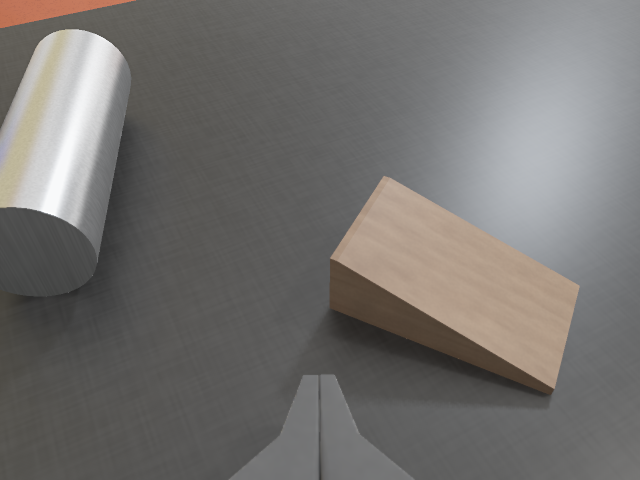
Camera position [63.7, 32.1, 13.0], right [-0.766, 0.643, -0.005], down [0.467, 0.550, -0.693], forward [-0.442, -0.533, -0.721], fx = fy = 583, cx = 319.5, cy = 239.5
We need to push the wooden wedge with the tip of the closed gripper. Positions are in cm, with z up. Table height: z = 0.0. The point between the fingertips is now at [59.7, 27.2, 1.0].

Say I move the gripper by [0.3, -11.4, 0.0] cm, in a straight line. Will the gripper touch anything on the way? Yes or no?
Yes
